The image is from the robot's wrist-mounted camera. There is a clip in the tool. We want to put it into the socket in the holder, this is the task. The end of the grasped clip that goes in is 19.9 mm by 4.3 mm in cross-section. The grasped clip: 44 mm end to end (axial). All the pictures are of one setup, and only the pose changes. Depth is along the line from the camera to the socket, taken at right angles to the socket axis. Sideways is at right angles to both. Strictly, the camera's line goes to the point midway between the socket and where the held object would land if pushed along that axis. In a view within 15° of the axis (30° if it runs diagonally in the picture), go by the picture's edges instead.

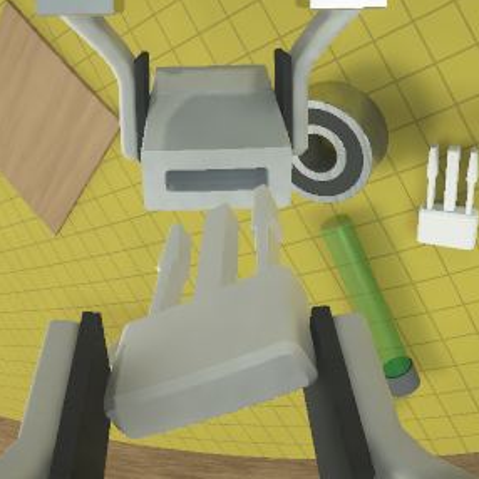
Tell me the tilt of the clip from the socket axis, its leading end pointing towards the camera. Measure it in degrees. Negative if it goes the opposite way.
-7

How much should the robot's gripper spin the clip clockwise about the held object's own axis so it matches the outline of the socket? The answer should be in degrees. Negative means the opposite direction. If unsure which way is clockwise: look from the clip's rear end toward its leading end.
28
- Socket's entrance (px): [217, 180]
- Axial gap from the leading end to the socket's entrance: 20.6 mm

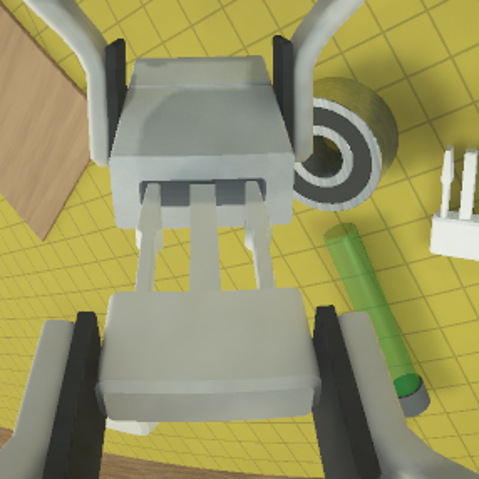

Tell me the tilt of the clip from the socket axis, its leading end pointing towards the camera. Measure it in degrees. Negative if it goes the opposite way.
0

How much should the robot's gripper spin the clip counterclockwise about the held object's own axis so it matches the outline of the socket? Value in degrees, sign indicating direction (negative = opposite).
0
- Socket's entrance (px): [202, 193]
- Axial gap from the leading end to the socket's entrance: 0.2 mm

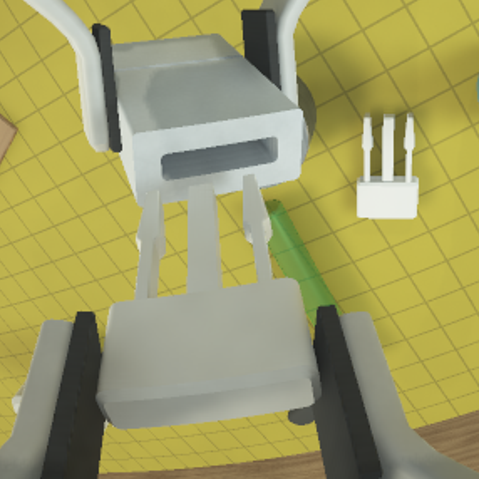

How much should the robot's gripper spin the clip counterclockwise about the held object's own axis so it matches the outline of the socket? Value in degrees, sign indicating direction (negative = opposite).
-10
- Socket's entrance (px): [221, 158]
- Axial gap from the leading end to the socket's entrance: 4.3 mm

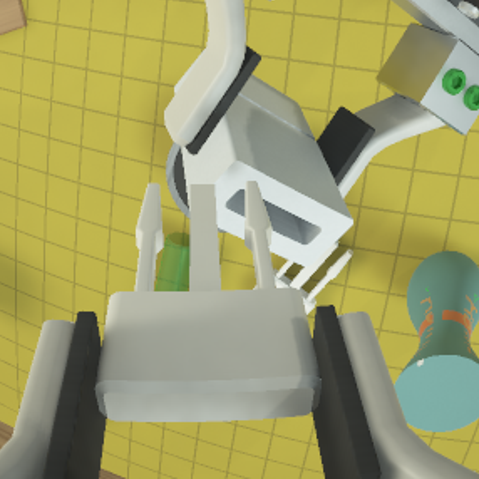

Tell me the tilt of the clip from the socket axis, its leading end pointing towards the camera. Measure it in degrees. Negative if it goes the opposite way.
-7

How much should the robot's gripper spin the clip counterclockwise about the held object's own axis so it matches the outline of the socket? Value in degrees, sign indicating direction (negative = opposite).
-37
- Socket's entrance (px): [275, 218]
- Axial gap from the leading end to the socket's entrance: 6.0 mm

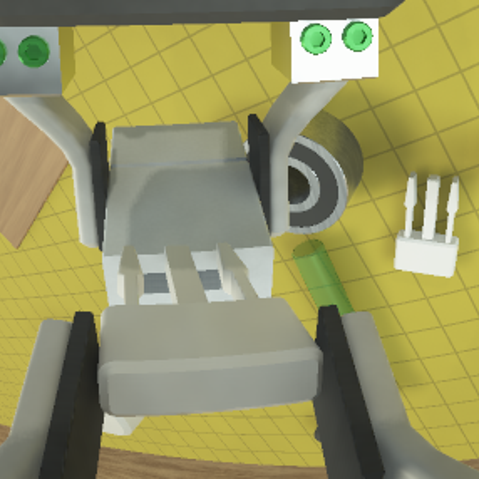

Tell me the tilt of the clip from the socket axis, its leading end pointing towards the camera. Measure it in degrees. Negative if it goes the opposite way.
-22

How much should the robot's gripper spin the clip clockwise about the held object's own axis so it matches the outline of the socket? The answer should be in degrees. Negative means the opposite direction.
-3
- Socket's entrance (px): [189, 281]
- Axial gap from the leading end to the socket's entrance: 1.3 mm

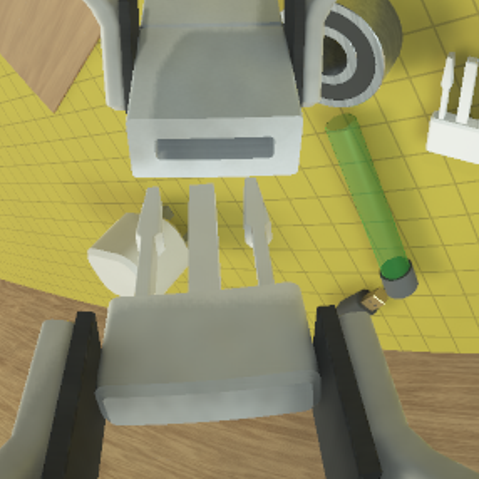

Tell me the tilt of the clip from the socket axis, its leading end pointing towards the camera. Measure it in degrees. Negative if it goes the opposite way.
-15

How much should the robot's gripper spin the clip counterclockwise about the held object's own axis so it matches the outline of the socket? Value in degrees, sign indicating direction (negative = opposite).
-5
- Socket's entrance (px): [215, 149]
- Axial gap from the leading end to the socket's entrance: 9.0 mm

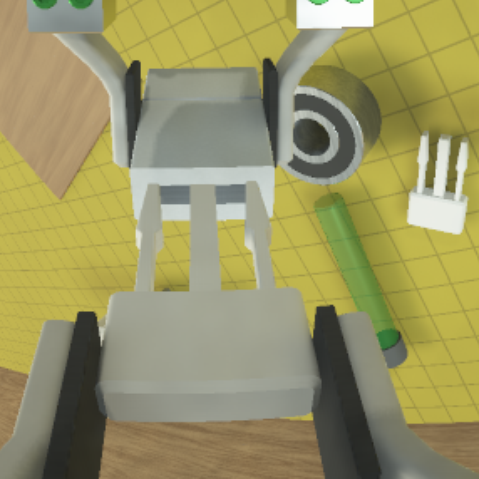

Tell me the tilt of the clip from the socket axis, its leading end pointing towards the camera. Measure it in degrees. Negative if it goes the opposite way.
-5

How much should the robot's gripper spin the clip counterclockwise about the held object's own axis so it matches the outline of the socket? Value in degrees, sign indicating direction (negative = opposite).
0
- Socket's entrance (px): [202, 194]
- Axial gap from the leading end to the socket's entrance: 22.6 mm

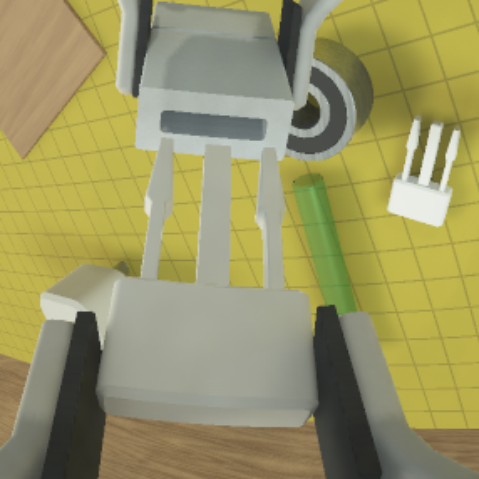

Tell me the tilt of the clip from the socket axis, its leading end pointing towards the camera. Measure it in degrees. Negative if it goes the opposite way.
8

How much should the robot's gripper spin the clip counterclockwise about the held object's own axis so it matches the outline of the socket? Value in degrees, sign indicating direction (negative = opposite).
-1
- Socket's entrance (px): [213, 126]
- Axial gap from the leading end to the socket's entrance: 21.7 mm
